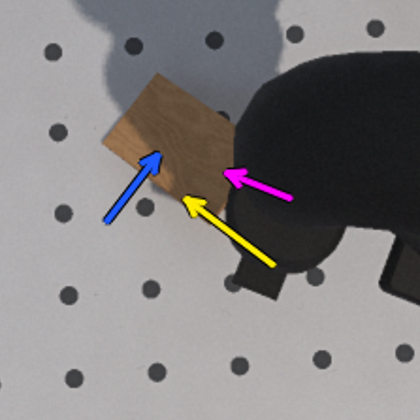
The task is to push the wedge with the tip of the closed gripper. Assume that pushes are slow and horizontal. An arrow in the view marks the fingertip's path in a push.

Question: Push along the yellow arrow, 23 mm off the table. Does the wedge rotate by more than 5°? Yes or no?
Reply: Yes
